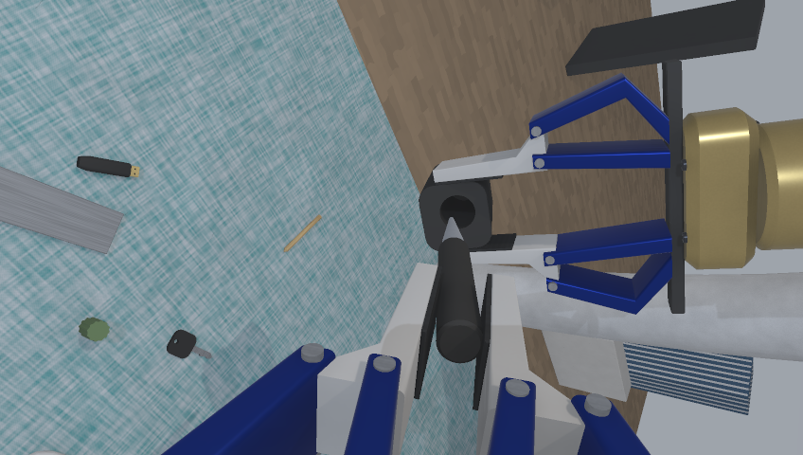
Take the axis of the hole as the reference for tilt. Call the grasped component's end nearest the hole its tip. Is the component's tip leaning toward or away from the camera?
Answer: It's leaning away from the camera.

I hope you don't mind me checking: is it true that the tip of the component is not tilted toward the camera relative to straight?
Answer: Yes

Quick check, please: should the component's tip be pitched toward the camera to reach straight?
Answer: Yes

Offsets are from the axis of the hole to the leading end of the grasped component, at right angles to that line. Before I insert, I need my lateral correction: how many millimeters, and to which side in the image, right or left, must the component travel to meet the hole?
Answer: 2.2 mm, right

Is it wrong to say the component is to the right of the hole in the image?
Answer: Yes

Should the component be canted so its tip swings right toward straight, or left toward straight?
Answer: Right

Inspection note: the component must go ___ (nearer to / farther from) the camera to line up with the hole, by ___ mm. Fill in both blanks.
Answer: Farther from, 1.4 mm

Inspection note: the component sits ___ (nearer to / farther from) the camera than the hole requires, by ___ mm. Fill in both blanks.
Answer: Nearer to, 1.4 mm

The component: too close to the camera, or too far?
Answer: Too close
